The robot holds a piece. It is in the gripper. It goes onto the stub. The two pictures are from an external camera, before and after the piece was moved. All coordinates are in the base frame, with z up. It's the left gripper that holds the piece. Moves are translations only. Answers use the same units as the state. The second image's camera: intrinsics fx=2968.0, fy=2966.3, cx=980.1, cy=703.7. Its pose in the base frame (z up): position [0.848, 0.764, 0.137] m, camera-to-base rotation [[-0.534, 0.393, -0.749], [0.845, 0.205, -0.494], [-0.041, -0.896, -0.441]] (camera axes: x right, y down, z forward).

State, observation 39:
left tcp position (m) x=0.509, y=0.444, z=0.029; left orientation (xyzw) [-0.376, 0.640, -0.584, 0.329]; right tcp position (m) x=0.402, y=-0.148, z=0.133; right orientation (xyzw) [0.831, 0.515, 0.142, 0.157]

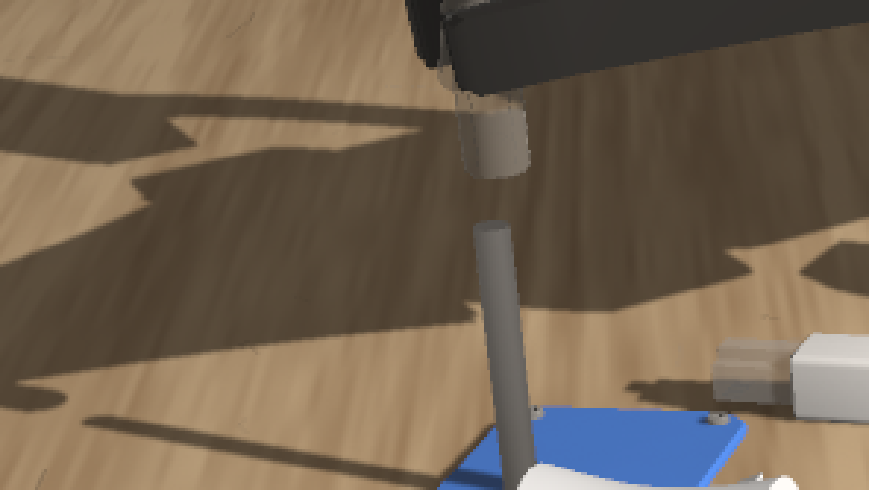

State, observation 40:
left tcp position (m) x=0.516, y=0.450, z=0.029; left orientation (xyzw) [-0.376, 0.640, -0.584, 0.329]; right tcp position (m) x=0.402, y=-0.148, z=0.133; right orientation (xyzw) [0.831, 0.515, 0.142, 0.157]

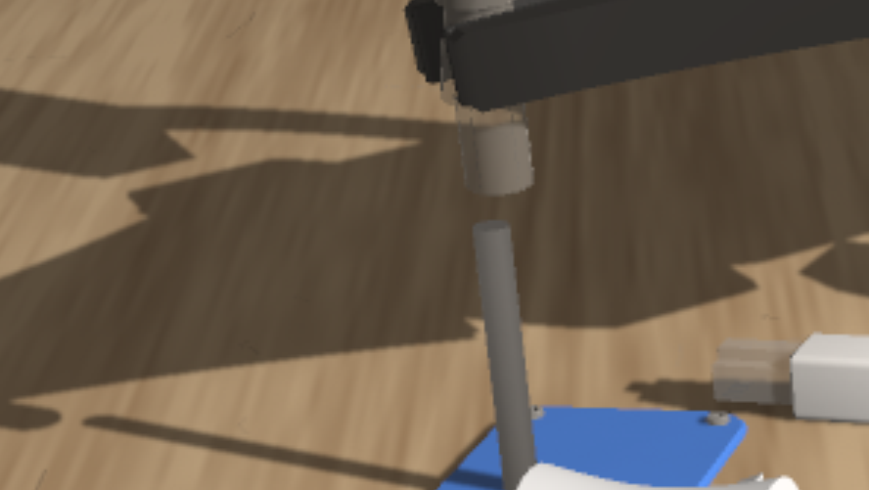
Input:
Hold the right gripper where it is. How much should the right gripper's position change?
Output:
x=0.000, y=0.000, z=0.000
